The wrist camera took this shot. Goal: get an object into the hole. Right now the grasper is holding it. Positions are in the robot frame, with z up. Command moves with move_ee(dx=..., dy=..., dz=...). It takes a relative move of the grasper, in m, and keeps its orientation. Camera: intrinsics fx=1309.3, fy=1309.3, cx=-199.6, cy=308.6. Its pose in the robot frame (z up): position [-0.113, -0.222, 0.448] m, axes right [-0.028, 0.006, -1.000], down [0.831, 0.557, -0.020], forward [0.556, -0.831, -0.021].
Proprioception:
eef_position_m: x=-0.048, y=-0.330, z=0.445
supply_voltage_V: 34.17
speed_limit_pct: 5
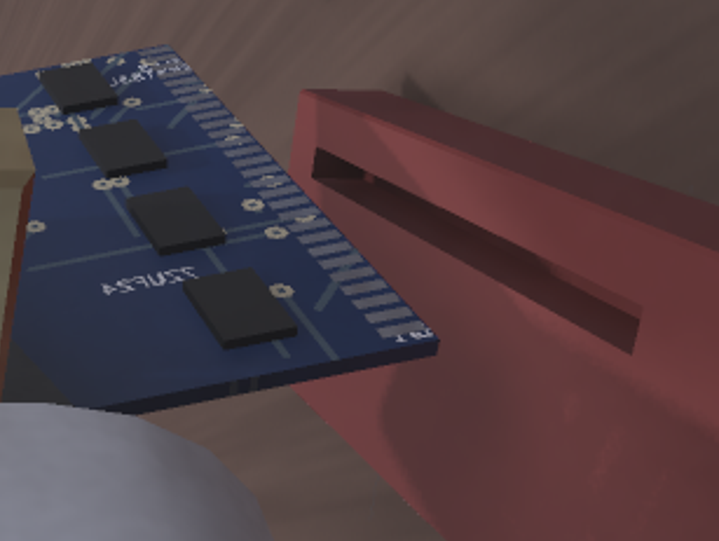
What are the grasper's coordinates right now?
x=-0.048, y=-0.330, z=0.445
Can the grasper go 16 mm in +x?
move_ee(dx=0.016, dy=0.000, dz=0.000)
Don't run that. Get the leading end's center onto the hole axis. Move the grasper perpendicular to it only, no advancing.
move_ee(dx=0.001, dy=0.008, dz=0.000)
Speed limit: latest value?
5%
